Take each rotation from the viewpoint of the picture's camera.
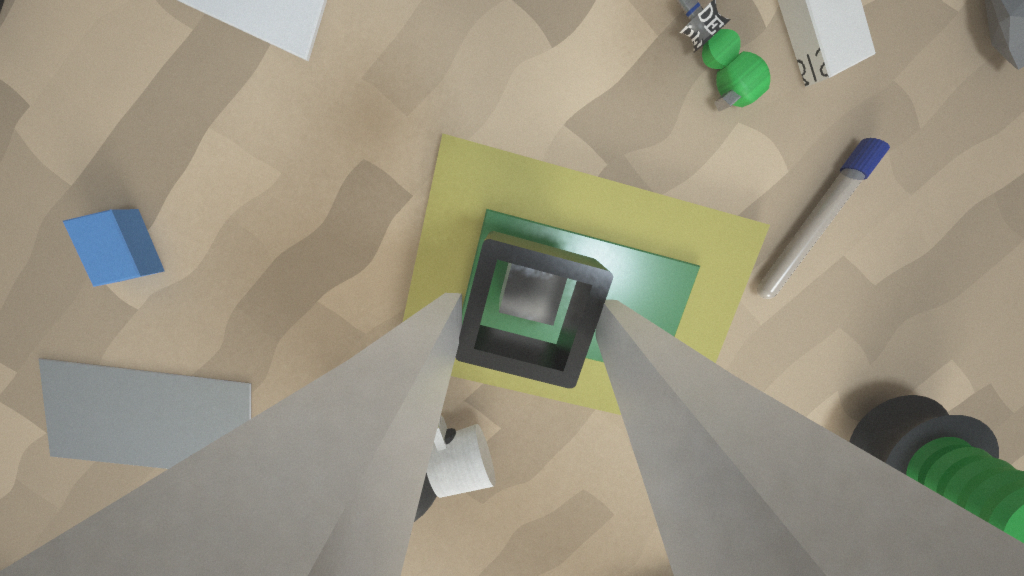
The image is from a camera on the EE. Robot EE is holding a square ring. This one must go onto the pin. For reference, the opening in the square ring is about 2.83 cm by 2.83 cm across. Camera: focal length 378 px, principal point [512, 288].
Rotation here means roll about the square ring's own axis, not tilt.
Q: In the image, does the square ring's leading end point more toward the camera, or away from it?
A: Away

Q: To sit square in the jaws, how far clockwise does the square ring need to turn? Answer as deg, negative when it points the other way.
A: -13

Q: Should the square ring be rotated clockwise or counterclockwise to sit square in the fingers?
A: Counterclockwise
